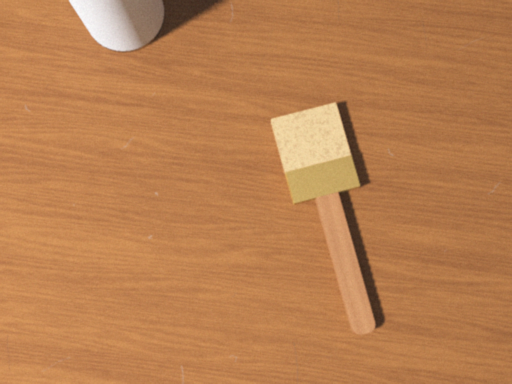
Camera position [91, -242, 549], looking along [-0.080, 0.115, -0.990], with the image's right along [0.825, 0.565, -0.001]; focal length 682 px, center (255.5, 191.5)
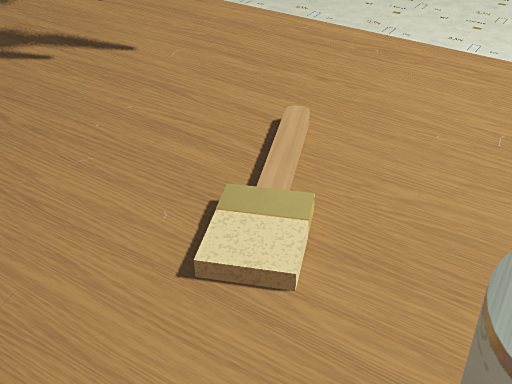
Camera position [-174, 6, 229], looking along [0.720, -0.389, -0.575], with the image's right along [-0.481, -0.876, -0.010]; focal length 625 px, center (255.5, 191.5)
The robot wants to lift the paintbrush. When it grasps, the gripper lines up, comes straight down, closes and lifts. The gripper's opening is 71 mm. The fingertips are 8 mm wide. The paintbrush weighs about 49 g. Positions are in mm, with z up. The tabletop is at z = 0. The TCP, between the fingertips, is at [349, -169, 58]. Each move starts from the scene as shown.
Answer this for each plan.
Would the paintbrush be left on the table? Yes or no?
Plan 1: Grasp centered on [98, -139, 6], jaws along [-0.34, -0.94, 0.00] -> No
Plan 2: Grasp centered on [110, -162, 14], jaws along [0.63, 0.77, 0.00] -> Yes
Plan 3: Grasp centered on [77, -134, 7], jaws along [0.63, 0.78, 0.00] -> No
